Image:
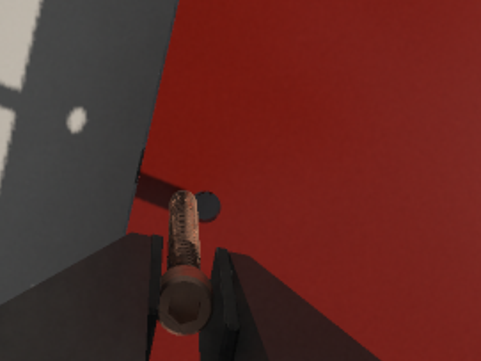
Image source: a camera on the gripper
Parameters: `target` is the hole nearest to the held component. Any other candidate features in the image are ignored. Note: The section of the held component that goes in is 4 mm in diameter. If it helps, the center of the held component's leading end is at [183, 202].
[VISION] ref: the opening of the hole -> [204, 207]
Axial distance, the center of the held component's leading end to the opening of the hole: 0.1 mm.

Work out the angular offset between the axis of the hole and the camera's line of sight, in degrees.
18.7°

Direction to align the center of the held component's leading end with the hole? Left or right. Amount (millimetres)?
right, 3.1 mm

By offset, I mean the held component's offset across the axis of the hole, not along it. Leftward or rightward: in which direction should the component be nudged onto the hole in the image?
Rightward

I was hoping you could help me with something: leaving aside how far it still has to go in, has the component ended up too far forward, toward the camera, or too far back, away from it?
forward

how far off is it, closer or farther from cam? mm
closer, 0.8 mm

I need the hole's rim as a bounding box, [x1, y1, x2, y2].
[188, 190, 220, 223]

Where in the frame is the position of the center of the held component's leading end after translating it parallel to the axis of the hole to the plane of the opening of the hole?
[183, 202]

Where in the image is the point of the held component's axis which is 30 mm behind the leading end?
[184, 297]

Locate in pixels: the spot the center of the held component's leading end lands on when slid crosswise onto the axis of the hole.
[204, 207]

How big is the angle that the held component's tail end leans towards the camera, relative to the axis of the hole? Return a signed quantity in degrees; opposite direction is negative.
0.0

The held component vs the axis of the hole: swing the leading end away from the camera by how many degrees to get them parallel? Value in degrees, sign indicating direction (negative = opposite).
0.0
